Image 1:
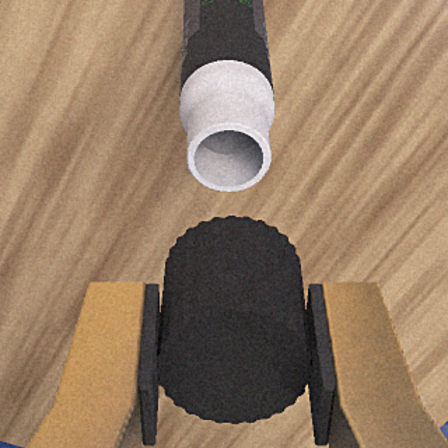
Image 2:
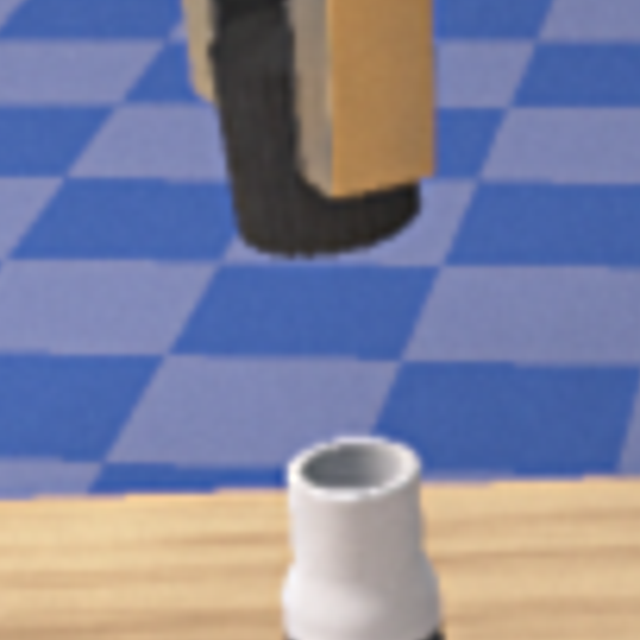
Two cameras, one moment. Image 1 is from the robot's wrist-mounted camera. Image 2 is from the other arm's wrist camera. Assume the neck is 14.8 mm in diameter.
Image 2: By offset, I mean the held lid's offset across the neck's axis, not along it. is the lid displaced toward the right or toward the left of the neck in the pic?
toward the left
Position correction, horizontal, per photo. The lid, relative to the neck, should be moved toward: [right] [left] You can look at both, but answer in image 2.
Right
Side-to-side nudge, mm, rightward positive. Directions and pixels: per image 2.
0.7 mm
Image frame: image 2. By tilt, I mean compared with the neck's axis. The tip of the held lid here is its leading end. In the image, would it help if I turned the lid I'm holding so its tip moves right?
No
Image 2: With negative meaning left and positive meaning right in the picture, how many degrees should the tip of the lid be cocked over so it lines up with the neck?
-4.2°
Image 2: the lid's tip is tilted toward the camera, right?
no
